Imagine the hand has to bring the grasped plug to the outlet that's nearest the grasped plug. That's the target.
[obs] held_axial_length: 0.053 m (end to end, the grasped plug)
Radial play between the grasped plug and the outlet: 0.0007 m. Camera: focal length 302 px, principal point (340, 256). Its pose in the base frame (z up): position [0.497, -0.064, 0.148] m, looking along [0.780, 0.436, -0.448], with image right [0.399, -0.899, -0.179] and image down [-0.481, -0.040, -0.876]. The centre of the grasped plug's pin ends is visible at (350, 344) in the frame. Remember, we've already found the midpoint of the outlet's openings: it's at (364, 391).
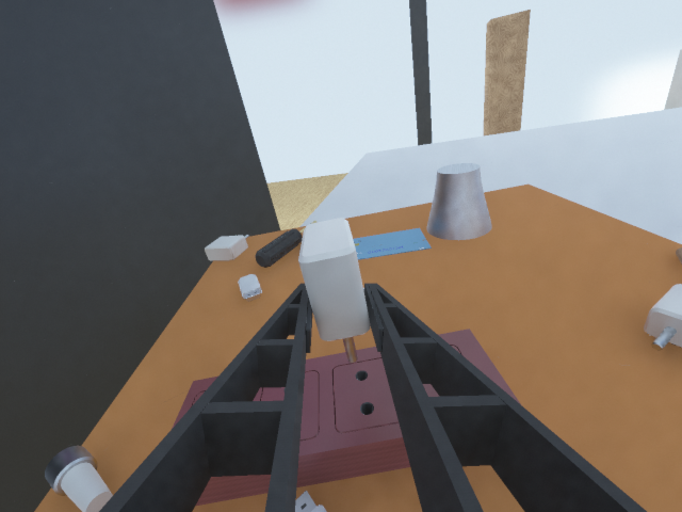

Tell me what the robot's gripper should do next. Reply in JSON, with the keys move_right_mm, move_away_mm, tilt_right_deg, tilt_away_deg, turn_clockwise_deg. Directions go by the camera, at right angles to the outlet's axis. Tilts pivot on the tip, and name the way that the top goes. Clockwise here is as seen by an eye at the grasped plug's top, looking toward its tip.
{"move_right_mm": 1.5, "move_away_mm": -1.4, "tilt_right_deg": 1, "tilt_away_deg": -4, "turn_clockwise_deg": 0}
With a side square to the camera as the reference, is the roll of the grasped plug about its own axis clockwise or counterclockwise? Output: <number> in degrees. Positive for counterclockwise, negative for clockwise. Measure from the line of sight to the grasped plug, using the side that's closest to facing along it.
-4
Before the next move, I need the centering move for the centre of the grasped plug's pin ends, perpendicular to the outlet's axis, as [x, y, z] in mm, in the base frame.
[-0.4, -2.0, 0.0]
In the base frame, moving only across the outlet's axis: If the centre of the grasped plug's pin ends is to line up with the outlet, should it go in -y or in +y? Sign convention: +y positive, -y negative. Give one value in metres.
-0.0020
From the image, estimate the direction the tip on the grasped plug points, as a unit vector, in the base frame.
[-0.05, -0.04, -1.00]
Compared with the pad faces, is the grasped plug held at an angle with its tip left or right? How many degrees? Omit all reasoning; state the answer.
right, 13°
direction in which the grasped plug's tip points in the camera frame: [0.19, 0.90, 0.39]
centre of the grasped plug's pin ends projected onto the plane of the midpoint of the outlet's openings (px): (360, 389)
